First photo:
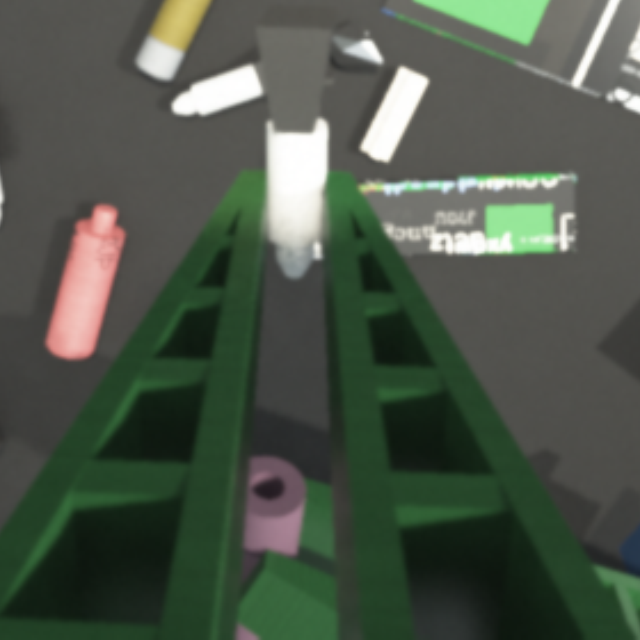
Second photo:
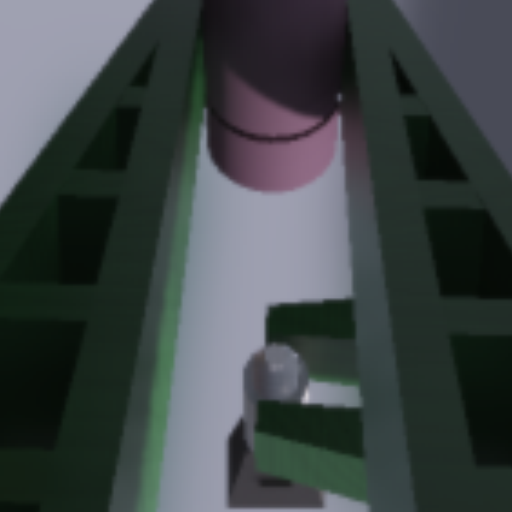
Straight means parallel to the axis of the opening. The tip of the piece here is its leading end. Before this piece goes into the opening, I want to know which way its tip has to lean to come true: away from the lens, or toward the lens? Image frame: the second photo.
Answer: Away from the lens
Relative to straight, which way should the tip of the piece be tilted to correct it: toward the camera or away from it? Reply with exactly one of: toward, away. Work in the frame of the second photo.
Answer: away
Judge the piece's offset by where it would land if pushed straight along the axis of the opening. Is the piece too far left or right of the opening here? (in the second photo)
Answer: right
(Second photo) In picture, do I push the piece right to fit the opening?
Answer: No
